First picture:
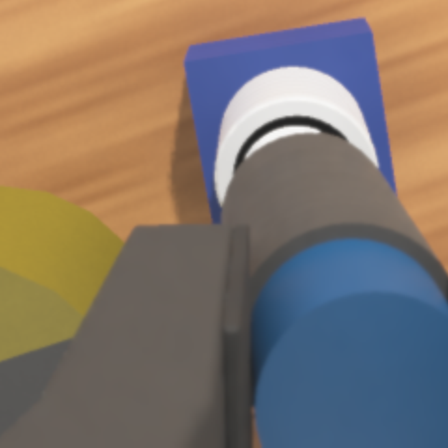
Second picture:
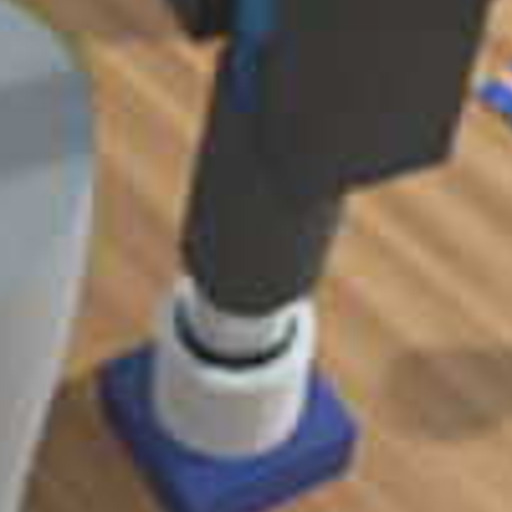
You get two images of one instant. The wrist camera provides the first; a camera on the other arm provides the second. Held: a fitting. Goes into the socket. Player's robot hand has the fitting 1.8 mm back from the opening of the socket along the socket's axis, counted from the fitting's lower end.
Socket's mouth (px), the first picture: x=296, y=177
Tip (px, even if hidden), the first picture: x=295, y=181
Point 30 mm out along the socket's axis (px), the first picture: x=304, y=261
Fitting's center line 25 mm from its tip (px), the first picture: x=314, y=238
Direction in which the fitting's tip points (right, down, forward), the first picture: [-0.07, -0.09, 0.99]
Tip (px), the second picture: x=235, y=314
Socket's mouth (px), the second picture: x=235, y=322
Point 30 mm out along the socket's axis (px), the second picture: x=250, y=193
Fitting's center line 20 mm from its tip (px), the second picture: x=256, y=234
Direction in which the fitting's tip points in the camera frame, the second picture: [-0.07, 0.53, 0.84]
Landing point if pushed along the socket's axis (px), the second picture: x=234, y=321
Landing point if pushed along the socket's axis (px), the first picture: x=294, y=177
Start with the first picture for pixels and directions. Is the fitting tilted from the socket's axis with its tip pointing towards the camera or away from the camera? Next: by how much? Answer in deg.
3° away
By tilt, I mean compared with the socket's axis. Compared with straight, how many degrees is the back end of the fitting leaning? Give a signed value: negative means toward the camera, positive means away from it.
-3°
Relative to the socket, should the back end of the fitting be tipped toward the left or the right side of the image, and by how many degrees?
Toward the left side, 4 degrees
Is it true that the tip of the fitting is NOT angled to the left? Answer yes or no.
no
